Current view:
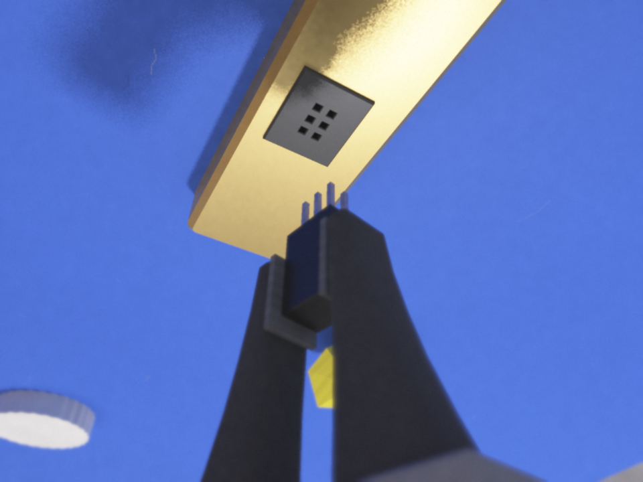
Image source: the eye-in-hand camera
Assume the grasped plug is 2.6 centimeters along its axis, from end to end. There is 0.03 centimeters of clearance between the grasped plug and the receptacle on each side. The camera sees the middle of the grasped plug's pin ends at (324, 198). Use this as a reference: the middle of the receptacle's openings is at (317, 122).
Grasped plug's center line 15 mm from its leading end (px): (324, 259)
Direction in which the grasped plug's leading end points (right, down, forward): [0.01, -0.76, 0.65]
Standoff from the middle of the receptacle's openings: 25.6 mm
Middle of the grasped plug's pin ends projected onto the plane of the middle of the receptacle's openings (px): (325, 118)
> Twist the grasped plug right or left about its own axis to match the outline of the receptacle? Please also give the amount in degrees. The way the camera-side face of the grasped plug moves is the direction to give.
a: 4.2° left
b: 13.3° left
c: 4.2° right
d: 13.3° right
b
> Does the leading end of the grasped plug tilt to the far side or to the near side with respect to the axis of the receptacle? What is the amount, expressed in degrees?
0.0°
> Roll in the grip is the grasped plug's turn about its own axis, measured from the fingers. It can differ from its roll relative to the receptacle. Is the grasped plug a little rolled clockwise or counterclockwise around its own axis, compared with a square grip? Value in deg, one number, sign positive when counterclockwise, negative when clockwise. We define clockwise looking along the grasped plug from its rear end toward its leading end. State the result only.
0.0
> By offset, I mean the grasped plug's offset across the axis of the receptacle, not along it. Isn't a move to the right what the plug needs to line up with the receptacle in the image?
No
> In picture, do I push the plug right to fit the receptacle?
No
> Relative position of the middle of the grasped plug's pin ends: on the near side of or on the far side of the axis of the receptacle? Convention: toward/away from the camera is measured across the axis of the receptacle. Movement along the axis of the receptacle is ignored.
Near side
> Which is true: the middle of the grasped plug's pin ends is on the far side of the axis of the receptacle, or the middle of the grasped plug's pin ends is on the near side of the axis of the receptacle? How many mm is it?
1.1 mm to the near side
